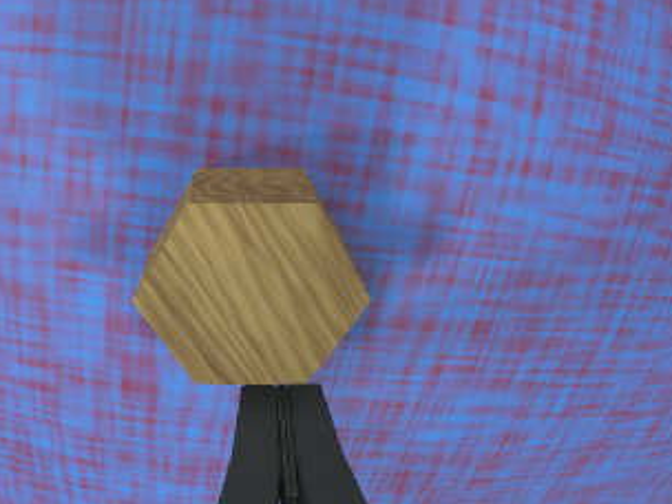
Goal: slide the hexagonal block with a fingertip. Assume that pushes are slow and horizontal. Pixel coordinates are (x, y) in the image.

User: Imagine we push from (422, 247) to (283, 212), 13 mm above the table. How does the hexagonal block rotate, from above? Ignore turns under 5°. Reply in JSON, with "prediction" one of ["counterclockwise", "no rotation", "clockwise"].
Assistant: {"prediction": "counterclockwise"}
